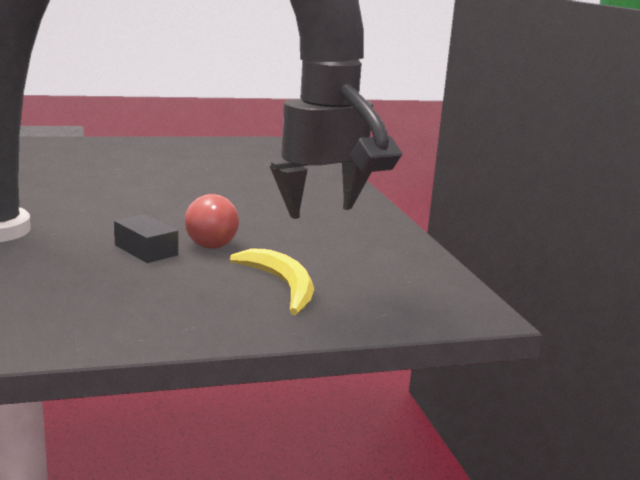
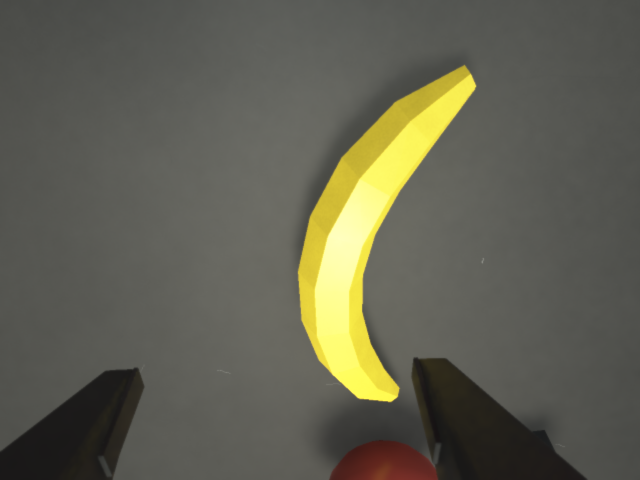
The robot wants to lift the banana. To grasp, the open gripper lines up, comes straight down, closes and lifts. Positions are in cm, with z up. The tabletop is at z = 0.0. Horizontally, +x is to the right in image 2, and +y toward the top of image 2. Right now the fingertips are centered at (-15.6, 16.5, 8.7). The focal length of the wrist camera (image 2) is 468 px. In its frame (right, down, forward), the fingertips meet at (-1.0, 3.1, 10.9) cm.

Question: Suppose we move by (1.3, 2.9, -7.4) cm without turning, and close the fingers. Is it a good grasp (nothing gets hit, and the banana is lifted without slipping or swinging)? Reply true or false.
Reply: false
